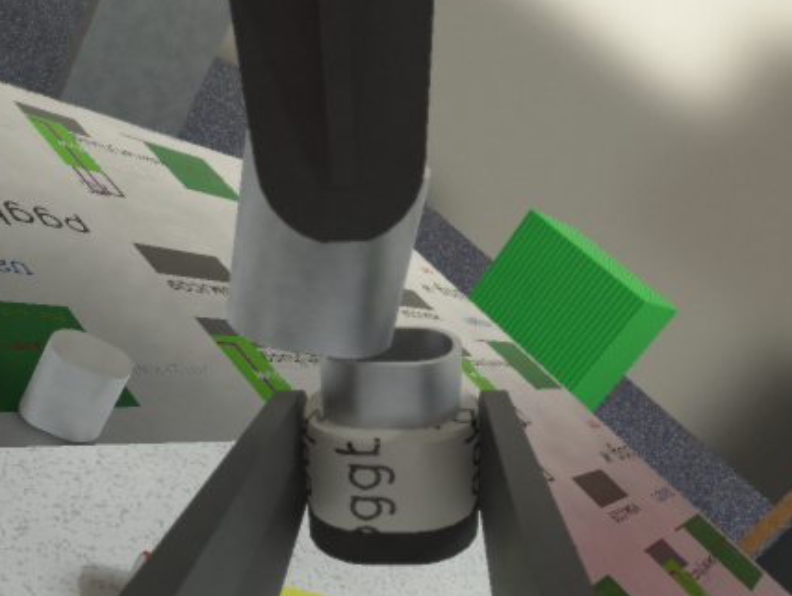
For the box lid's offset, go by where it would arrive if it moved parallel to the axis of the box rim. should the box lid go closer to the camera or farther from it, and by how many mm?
closer to the camera, 2 mm
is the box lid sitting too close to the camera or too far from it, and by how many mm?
too far from the camera, 2 mm
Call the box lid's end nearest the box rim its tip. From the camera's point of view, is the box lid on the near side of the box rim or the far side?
The far side.
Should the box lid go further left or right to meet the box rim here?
right
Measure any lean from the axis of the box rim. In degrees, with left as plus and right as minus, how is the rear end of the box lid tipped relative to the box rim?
-13°
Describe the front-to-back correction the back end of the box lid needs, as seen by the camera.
Leaning away from the camera
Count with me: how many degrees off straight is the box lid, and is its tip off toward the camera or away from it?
7 degrees, away from the camera.
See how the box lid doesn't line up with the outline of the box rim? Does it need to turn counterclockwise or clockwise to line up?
clockwise
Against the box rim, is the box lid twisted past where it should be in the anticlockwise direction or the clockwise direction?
anticlockwise
